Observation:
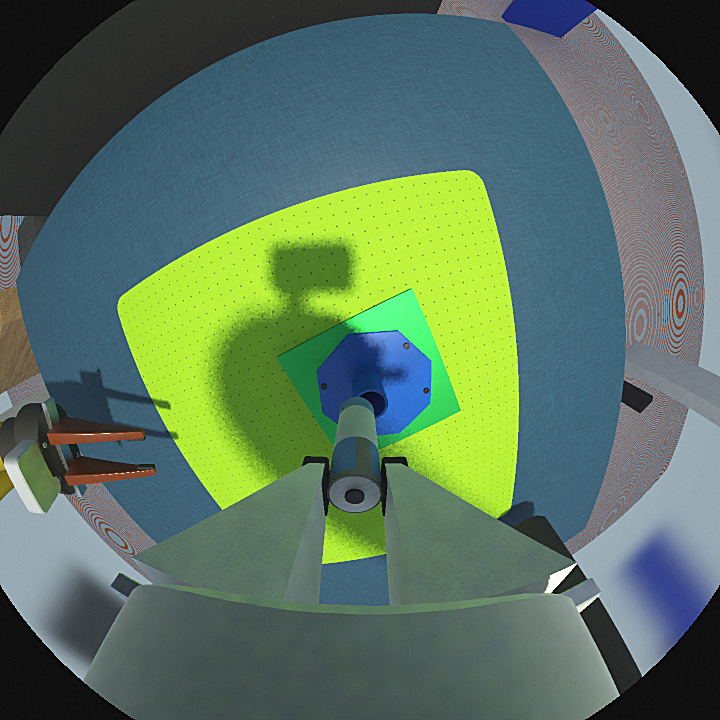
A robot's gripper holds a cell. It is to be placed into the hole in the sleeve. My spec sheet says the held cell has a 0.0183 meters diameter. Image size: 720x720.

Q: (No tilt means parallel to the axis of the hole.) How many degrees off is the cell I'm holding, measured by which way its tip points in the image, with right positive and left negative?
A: 2°
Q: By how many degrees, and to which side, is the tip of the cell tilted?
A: 2° to the right
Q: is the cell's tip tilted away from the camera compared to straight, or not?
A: yes
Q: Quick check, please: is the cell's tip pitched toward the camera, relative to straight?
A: No
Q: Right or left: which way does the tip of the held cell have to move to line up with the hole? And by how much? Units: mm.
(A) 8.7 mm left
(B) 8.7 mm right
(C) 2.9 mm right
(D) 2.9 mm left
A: B
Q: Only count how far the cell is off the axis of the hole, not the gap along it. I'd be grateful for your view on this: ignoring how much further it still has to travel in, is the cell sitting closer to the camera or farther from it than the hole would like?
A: closer
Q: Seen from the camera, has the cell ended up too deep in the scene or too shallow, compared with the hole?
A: Too shallow
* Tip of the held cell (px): (356, 412)
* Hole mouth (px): (370, 404)
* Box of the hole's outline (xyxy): [356, 391, 385, 417]
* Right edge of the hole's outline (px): (385, 402)
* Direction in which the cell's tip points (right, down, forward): [0.00, -0.24, 0.97]
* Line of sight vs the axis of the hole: 28 degrees
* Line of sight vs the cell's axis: 25 degrees
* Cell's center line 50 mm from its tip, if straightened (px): (362, 475)
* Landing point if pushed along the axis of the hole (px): (355, 392)
